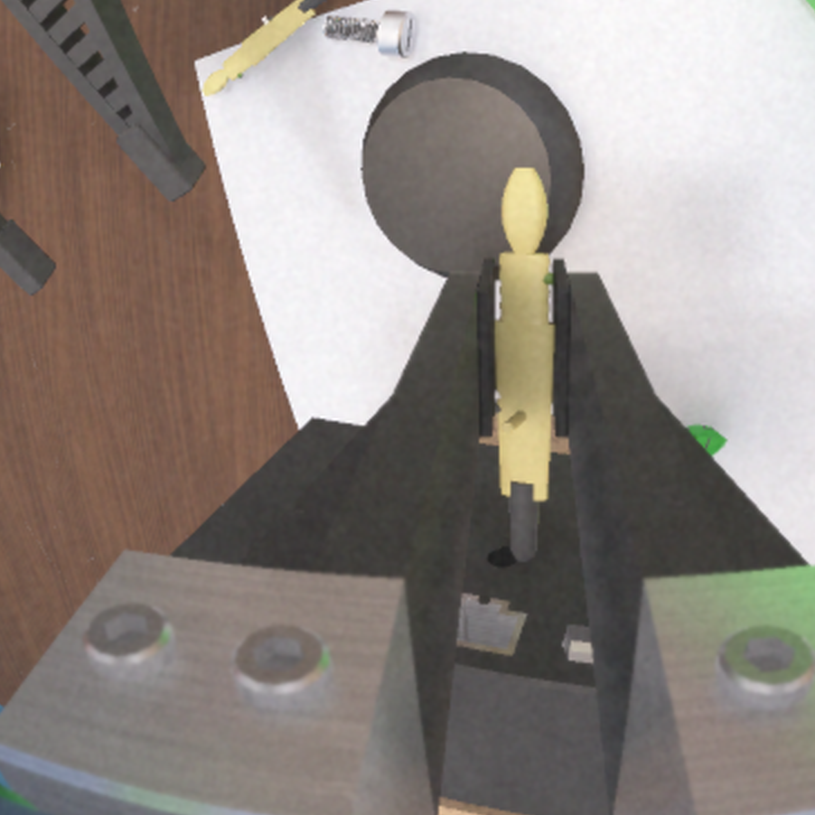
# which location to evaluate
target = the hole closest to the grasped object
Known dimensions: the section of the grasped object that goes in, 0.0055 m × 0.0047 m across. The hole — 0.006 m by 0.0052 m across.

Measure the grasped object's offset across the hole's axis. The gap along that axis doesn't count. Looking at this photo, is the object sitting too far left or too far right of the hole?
It's sitting too far right.
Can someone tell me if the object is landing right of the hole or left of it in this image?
It's landing right of it.
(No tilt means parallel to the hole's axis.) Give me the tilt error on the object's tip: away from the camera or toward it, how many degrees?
Toward the camera, 10°
